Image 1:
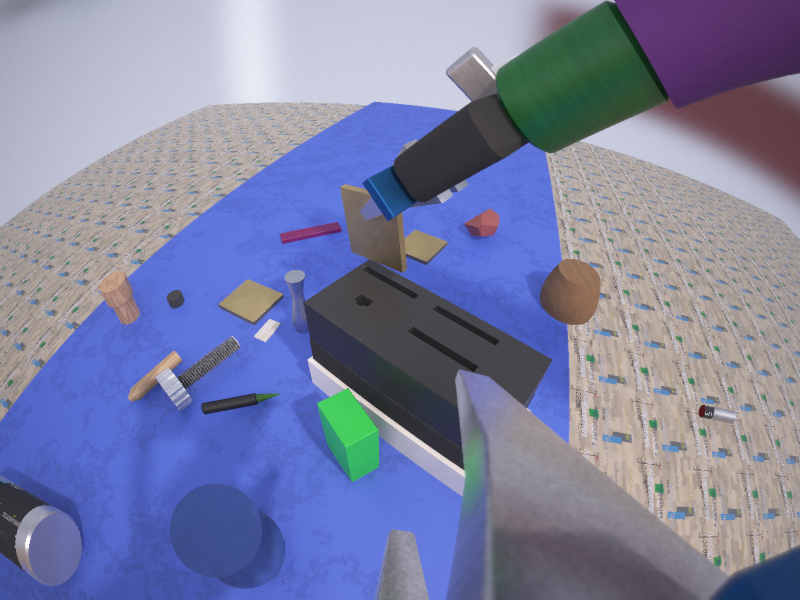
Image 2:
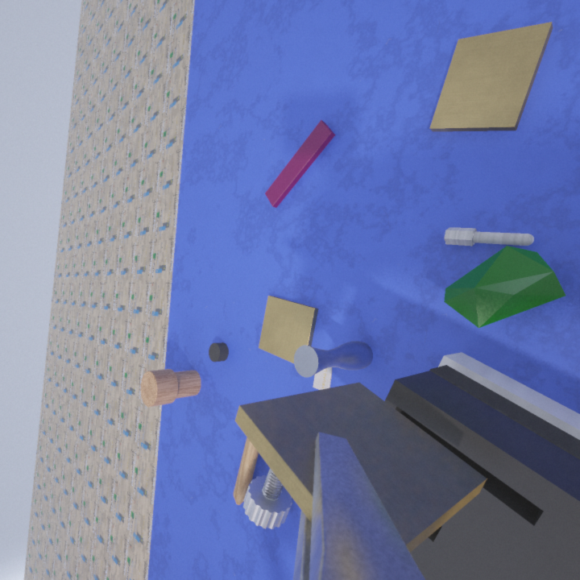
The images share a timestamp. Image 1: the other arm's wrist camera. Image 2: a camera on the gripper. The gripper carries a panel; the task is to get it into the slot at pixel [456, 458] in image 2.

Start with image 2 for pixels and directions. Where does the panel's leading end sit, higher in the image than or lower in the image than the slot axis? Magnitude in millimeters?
higher, 9.9 mm
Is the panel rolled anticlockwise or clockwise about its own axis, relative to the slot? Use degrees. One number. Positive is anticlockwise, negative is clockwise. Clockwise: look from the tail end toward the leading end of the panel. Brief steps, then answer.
Across its leading end, its midline runs from (357, 387) to (483, 485)
Matched to the slot, that would run from (358, 386) to (482, 487)
So it's rolled about 1° anticlockwise
So: 1
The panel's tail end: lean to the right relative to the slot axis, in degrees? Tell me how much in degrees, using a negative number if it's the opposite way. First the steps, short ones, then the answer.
Leading end at (410, 429)
50 mm back along its center line: (310, 470)
If it were straight, that would be at (328, 474)
The difference has a component of 20.2 px to the left
At about 3.37 px/mm, that's 20.2 / 3.37 = 6.0 mm
Its tail end leans asin(6.0 / 50) = 7° that way, so its leading end points to the right
So: -7
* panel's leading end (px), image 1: (378, 260)
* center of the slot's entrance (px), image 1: (389, 281)
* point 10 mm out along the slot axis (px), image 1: (389, 271)
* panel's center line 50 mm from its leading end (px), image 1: (370, 201)
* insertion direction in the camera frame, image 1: [-0.04, 0.73, 0.68]
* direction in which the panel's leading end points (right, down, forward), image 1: [0.08, 0.74, 0.67]
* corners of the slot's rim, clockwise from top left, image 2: (396, 406), (543, 511), (534, 526), (390, 418)
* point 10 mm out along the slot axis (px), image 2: (447, 466)
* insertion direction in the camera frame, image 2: [0.67, 0.08, 0.74]
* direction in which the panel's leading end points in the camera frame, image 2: [0.75, 0.06, 0.66]
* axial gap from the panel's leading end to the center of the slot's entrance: 10.9 mm
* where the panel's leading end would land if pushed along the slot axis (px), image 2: (422, 423)
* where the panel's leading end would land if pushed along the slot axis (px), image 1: (378, 271)
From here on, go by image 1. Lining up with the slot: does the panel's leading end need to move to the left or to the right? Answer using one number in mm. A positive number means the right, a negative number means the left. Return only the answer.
9.0
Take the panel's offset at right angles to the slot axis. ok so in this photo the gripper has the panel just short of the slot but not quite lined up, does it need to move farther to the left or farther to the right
farther to the right
